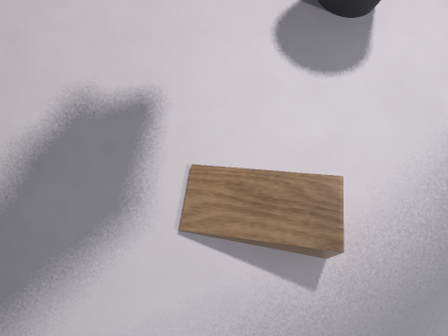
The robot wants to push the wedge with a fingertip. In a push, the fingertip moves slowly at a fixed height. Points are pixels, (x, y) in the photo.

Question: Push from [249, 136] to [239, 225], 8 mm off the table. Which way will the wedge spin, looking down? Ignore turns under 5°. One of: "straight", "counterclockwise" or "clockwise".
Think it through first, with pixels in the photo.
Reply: In the photo, it goes mostly down.
The center of mass is at [277, 209].
The push's line passes left of the center of mass.
Pushing down, left of the center of mass, turns it counterclockwise.
Answer: counterclockwise
